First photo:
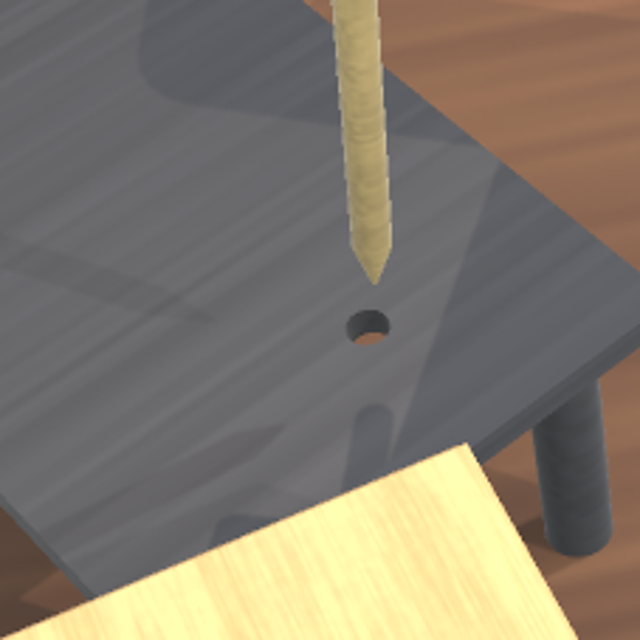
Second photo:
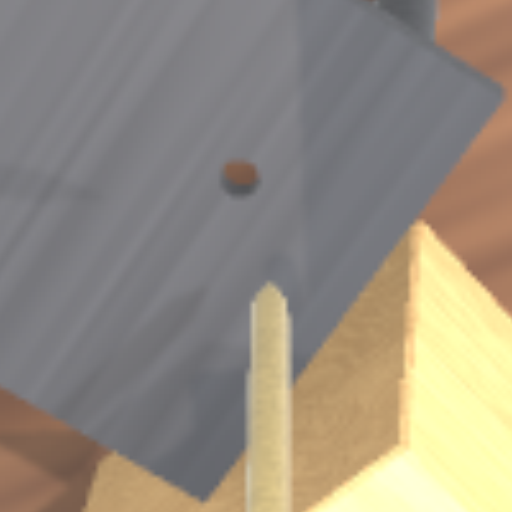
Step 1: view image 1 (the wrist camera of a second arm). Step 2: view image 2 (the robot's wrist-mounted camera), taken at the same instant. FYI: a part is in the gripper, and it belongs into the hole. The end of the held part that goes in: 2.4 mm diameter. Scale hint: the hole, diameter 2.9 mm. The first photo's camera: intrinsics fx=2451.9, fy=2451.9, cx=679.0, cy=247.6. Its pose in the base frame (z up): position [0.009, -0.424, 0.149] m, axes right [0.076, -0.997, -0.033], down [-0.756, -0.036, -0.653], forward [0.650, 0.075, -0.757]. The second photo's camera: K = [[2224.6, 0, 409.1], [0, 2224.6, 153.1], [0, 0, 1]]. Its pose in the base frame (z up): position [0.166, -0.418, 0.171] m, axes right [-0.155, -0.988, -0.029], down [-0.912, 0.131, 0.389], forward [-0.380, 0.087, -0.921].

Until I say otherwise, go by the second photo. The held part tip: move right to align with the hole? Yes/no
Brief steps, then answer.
Tip at (269, 284), hole at (239, 178)
Gap along the axis ≈ 9.4 mm
Pushed straight in, it lands at (281, 225)
Its miss has a component of 51.1 px right
Scale that way ≈ 14.06 px/mm
Offset = 51.1 / 14.06 = 3.6 mm
=> no
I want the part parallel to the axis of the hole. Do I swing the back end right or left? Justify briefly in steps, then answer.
Tip at (269, 284)
20 mm back along its center line: (268, 430)
If it were straight, that would be at (240, 433)
The difference has a component of 26.5 px right
At about 16.86 px/mm, that's 26.5 / 16.86 = 1.6 mm
Its back end leans asin(1.6 / 20) = 5° that way, so its tip points left
=> left
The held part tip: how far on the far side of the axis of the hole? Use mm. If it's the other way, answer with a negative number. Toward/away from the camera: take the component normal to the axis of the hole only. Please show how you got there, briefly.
The second photo: tip at (269, 284), hole at (239, 178)
The first photo: tip at (374, 282), hole at (367, 327)
Let g be the gap along the axis, d the offset away from the second photo's camera, and s the offset to the right in the second photo
s ≈ 3.6 mm
In the second photo it looks 6.4 mm out along the axis: 0.41 g + 0.91 d - 0.03 s = 6.4
In the first photo it looks 2.6 mm out along the axis: 0.64 g - 0.59 d - 0.49 s = 2.6
Solving: g = 9.5 mm, d = 2.9 mm
=> +2.9
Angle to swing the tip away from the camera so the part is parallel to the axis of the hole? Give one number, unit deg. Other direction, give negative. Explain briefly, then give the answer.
If it were straight, the part would be seen about 27° from end-on
It's seen about 26° from end-on
Its back end leans 27 - 26 = 1° toward the camera, so its tip points away from the camera
=> -1
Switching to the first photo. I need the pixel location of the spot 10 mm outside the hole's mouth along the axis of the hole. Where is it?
(346, 224)
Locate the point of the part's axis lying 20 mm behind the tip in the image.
(357, 47)
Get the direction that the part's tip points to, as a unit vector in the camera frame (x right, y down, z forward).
[-0.05, 0.65, 0.76]
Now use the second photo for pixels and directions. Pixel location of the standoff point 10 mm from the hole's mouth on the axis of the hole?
(224, 238)
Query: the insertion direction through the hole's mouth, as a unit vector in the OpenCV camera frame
[0.03, -0.39, 0.92]
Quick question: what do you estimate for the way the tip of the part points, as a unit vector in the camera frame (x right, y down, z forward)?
[-0.05, -0.38, 0.92]
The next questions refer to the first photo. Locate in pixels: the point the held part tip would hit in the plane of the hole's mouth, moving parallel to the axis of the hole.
(393, 378)
